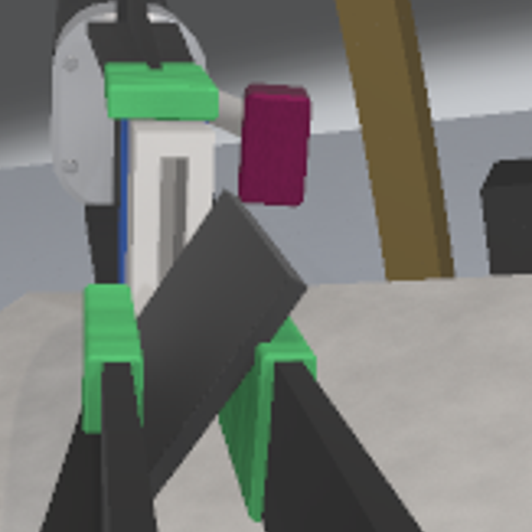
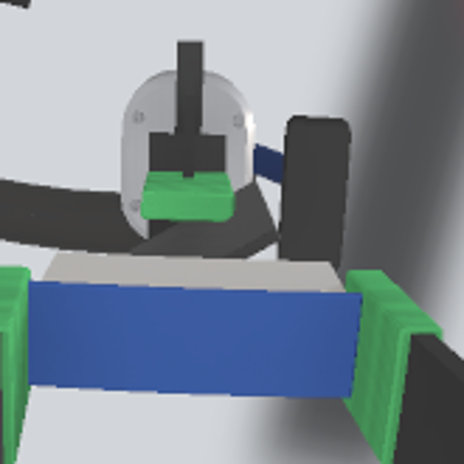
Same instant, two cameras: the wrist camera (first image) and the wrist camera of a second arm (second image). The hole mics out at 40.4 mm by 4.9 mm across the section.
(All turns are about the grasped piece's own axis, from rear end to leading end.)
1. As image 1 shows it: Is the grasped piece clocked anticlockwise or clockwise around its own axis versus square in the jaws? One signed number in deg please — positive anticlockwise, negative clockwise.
-32
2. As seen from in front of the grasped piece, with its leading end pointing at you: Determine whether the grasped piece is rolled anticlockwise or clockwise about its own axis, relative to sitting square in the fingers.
anticlockwise
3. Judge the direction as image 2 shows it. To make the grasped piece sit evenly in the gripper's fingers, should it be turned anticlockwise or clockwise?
clockwise
